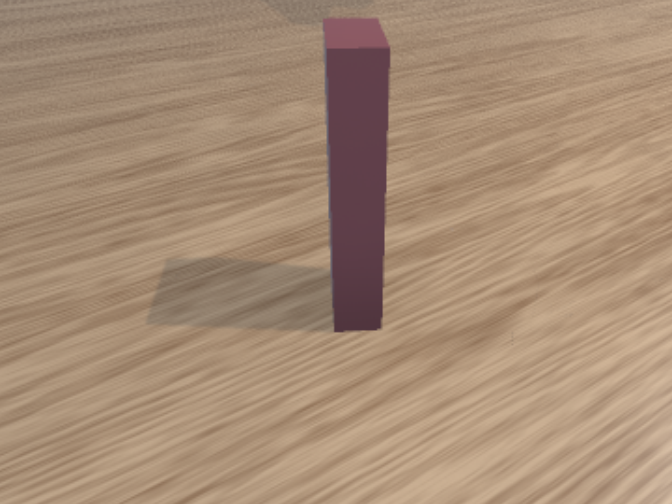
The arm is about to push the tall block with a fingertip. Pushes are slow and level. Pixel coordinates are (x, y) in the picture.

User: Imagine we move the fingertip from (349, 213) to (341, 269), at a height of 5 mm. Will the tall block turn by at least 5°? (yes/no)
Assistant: yes

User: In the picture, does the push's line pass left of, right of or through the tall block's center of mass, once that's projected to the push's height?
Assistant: Left of it

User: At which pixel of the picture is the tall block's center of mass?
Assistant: (354, 184)

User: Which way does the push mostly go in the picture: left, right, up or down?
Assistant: down
